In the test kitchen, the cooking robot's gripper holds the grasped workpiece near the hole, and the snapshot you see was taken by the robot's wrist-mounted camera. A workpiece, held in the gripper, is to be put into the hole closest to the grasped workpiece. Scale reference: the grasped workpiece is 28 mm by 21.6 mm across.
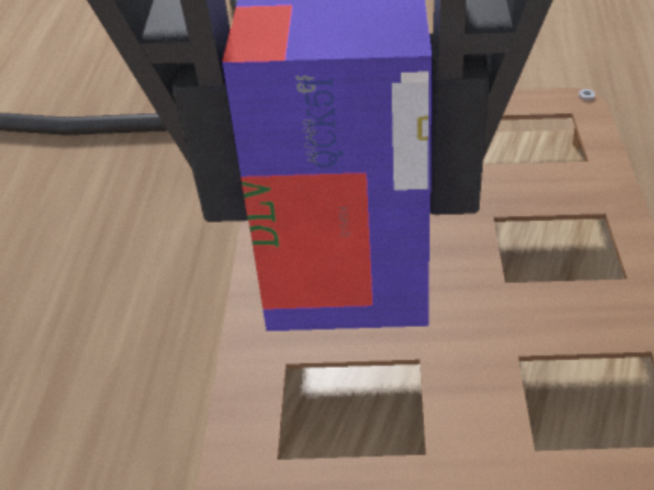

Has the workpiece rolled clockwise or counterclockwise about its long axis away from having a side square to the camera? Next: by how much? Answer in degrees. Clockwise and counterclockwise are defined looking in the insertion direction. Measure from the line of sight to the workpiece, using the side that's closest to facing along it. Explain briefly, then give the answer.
Across its tip, its midline runs from (271, 284) to (425, 279)
Square to the camera, that would run from (271, 288) to (424, 276)
So it's rolled about 4° clockwise
So: Clockwise, 4 degrees
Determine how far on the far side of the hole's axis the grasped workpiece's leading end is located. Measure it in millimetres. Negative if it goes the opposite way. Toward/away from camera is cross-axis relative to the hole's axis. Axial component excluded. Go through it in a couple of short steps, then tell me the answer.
Tip at (348, 282), hole at (352, 407)
Gap along the axis ≈ 39.5 mm
Pushed straight in, it lands at (357, 412)
Its miss has a component of 5.9 px toward the camera
Scale that way ≈ 4.09 px/mm
Offset = 5.9 / 4.09 = 1.4 mm
So: -1.4
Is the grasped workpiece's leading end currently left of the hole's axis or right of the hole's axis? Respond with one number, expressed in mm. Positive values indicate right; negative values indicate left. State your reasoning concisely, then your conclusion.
Tip at (348, 282), hole at (352, 407)
Gap along the axis ≈ 39.5 mm
Pushed straight in, it lands at (357, 412)
Its miss has a component of 4.8 px right
Scale that way ≈ 4.77 px/mm
Offset = 4.8 / 4.77 = 1.0 mm
So: 1.0
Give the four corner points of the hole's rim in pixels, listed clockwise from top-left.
(285, 363), (420, 359), (426, 454), (277, 459)
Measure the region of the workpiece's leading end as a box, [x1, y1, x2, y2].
[266, 238, 428, 331]
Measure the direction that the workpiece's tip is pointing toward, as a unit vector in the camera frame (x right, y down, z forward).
[0.02, 0.80, 0.60]
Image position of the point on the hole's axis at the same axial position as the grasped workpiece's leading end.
(342, 277)
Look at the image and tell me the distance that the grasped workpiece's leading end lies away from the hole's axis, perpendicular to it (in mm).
1.8 mm
